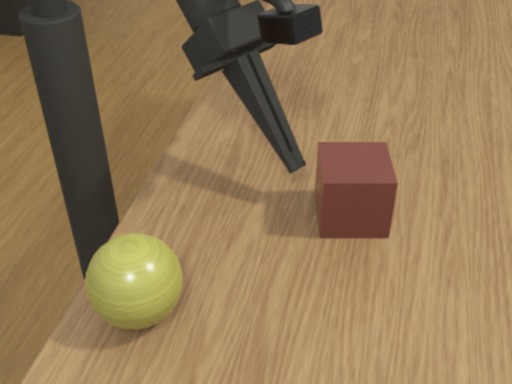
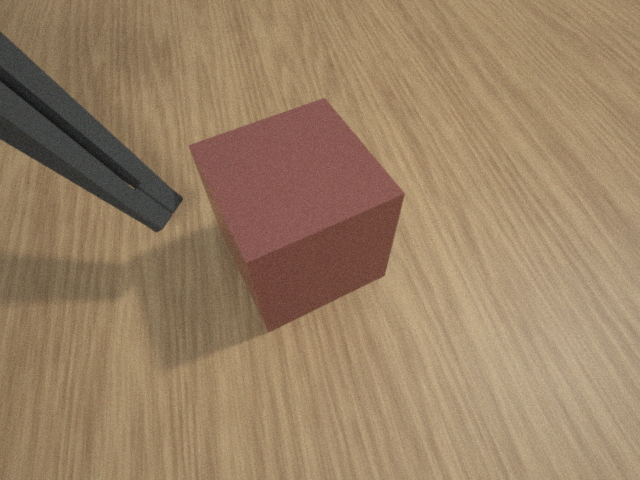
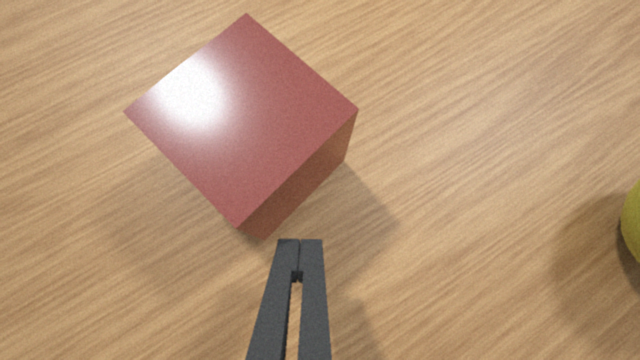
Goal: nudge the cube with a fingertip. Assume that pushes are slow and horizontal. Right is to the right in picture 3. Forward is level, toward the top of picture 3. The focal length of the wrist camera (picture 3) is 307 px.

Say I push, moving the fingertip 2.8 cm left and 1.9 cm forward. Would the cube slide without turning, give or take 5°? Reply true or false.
false

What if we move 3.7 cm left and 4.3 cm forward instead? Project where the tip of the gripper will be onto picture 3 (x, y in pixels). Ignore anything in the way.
(220, 147)

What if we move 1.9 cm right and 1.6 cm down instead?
(342, 246)

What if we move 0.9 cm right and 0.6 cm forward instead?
(322, 230)

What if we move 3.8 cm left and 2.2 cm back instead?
(202, 302)

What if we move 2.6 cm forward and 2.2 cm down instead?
(303, 194)

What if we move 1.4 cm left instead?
(266, 244)
